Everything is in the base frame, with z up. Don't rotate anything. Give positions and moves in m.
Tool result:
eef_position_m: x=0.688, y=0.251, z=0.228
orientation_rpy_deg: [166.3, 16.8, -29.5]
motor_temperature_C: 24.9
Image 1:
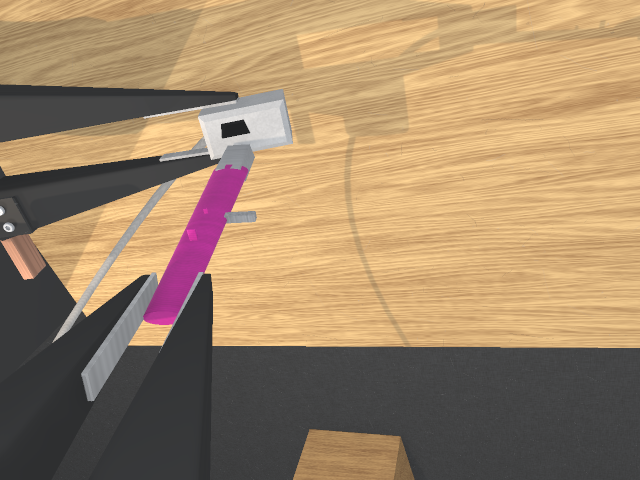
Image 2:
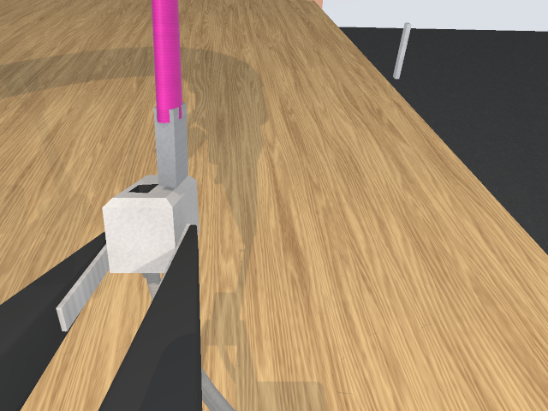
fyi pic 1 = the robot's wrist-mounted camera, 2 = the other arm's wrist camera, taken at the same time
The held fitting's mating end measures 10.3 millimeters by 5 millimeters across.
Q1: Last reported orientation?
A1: [166.3, 16.8, -29.5]
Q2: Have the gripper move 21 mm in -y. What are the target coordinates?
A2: x=0.688, y=0.230, z=0.228
